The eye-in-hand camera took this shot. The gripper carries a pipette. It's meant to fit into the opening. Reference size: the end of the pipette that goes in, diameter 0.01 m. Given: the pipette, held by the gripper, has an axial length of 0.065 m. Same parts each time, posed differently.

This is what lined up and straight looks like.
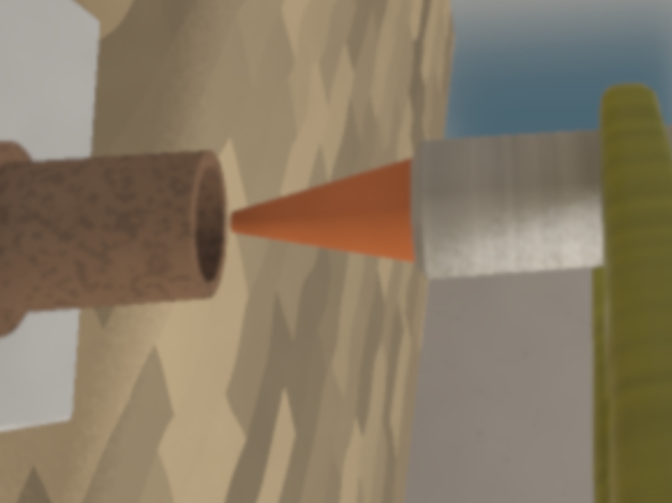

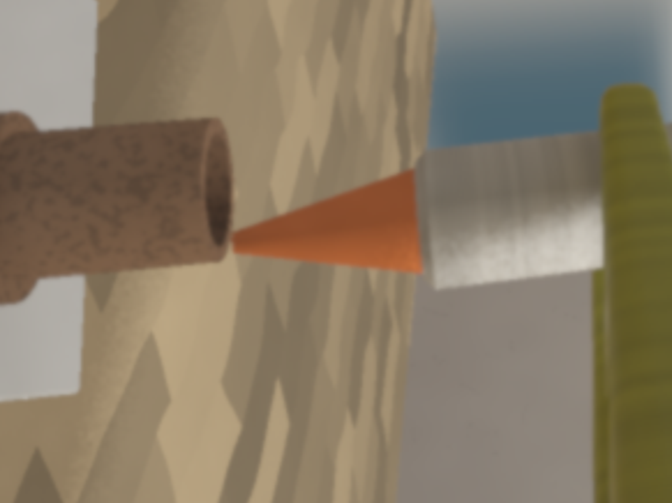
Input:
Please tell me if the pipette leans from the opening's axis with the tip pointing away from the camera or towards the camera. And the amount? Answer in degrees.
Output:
Towards, 1.3°
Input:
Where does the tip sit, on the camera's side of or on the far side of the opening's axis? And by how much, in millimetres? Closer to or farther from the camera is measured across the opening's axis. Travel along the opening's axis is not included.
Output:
Camera's side, 3 mm

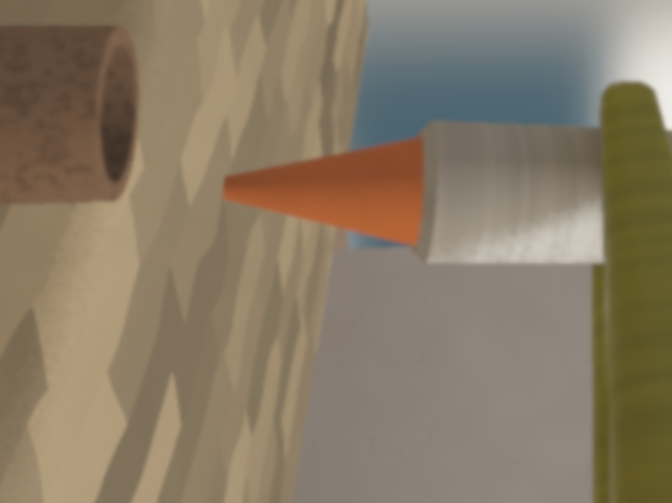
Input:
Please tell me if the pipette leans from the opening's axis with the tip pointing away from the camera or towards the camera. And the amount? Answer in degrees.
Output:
Towards, 5.3°
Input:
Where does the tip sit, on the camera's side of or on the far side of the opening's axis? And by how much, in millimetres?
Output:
Far side, 12 mm

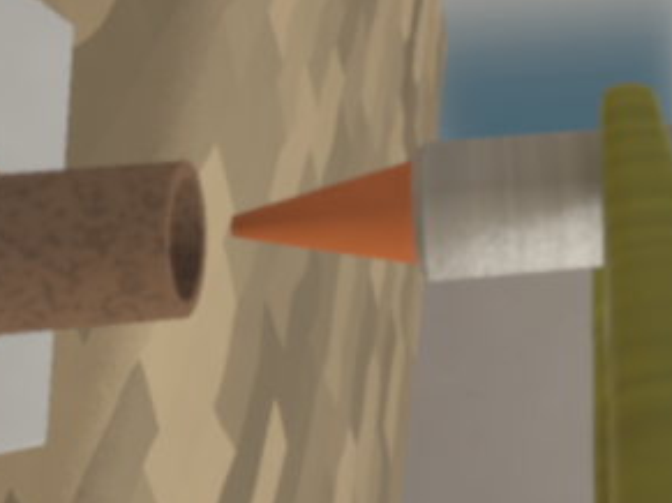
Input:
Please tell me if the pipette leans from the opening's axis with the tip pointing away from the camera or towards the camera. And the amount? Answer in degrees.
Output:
0.0°
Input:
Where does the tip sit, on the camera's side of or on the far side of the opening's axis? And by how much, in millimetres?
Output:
Far side, 5 mm

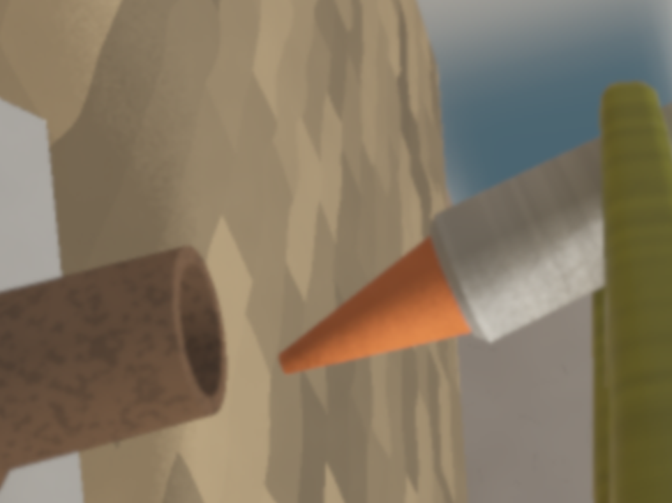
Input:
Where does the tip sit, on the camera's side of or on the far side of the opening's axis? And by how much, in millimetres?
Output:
Far side, 13 mm
